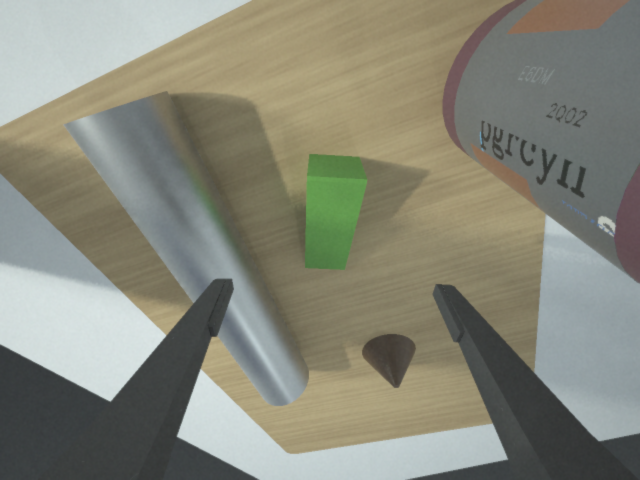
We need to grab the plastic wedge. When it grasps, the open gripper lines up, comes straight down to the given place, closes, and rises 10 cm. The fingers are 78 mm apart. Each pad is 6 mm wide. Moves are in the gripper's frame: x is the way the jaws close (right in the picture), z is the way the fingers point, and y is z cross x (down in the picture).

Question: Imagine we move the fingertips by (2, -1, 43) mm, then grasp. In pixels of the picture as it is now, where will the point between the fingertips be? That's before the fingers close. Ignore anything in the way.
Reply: (335, 227)

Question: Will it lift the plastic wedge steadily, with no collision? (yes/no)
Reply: no

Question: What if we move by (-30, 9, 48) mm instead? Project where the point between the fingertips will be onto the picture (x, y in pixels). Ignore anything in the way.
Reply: (275, 236)

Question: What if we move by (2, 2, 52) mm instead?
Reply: (333, 222)

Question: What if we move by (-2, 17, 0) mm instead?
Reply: (326, 316)

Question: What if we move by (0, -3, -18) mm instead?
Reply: (336, 316)

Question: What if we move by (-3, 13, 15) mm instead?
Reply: (325, 284)

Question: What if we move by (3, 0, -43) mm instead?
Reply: (352, 396)

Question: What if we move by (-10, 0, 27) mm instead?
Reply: (310, 246)
